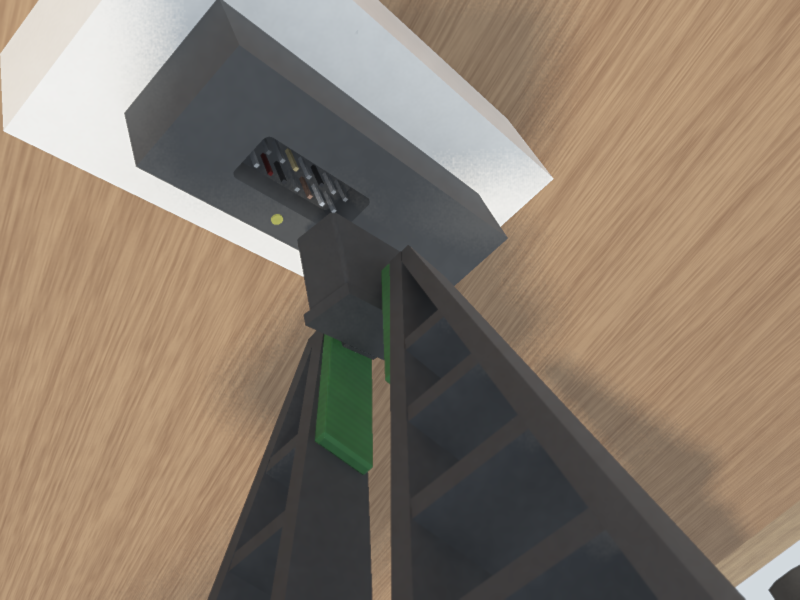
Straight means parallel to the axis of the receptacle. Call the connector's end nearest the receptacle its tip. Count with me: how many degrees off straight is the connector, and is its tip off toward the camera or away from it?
3.3 degrees, toward the camera.
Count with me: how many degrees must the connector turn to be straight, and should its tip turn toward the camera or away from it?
3.3 degrees, away from the camera.
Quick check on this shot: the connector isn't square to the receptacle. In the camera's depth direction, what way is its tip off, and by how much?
Toward the camera, 3.3°
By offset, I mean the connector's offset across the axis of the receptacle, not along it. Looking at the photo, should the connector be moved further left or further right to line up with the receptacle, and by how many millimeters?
Further left, 4.4 mm
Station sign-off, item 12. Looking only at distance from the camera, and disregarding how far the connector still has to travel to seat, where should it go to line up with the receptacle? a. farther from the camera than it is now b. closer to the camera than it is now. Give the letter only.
b
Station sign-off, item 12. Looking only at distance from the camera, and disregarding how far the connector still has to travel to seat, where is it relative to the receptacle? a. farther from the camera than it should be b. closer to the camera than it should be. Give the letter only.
a
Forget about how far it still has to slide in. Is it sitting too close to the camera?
No
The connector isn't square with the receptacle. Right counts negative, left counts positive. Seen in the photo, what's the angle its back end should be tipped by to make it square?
-8.8°
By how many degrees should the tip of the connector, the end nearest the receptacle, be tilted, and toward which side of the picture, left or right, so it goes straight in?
8.8° to the left
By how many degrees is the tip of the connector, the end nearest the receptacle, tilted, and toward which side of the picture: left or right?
8.8° to the right
